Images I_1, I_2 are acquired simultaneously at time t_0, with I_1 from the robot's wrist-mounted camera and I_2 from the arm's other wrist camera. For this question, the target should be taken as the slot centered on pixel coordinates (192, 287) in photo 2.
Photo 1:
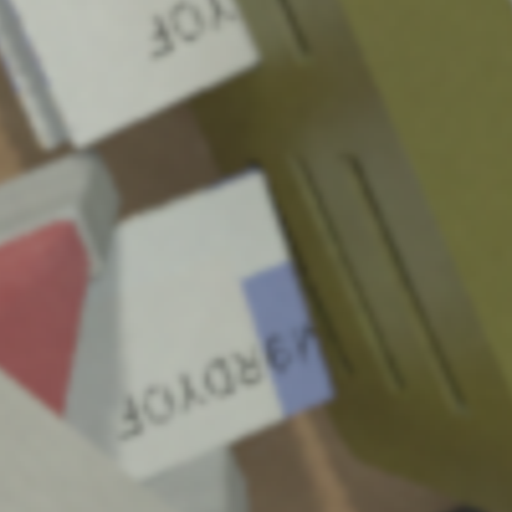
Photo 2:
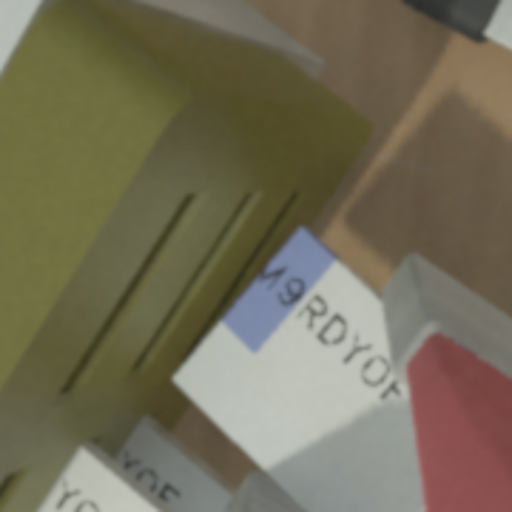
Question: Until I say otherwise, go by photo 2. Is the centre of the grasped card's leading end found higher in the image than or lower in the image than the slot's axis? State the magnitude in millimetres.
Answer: Higher, 1.9 mm
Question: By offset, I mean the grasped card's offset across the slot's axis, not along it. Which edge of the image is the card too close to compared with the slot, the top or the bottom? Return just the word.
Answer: top
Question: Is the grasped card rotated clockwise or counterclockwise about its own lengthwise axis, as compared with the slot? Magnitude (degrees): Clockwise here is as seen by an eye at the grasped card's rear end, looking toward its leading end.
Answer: Clockwise, 4°
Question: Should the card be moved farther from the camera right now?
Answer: No
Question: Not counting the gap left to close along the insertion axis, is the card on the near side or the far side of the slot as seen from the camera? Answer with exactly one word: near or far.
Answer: far
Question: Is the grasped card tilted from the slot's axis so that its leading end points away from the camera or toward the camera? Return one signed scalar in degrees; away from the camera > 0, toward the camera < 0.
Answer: -1
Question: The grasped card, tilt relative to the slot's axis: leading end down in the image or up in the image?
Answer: Up
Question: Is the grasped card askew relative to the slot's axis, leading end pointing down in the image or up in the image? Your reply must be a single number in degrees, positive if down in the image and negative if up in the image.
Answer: -5
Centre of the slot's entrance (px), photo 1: (348, 277)
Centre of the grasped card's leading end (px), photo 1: (293, 283)
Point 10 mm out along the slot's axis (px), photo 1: (261, 323)
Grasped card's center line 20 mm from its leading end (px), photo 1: (113, 358)
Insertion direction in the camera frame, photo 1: [0.86, -0.42, 0.29]
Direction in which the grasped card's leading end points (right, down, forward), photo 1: [0.89, -0.33, 0.31]
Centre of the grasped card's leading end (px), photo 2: (238, 303)
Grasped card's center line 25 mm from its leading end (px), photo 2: (393, 451)
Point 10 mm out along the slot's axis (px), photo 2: (261, 343)
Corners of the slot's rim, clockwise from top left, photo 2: (246, 197), (257, 196), (142, 372), (128, 377)
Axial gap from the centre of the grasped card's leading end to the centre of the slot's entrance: 3.3 mm
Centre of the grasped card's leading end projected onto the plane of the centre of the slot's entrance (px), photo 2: (216, 286)
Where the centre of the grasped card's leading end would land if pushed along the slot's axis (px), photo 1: (321, 269)
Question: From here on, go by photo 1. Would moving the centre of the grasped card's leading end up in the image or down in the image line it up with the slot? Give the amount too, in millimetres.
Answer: Down, 2.0 mm
